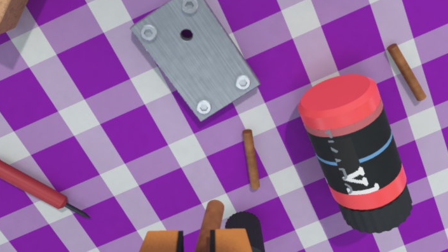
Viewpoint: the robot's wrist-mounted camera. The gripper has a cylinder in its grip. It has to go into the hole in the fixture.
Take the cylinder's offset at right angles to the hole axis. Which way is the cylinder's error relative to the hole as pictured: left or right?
Right
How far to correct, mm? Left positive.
14.1 mm
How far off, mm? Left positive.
-14.1 mm
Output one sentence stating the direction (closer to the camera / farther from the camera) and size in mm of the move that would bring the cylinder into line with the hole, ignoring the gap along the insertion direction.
Move it 25.0 mm closer to the camera.
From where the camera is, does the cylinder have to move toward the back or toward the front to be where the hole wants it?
front
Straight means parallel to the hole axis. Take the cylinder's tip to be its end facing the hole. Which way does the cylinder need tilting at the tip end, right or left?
Left
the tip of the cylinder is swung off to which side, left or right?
right
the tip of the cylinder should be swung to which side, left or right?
left
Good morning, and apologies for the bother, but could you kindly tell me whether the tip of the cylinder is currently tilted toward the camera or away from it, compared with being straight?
Toward
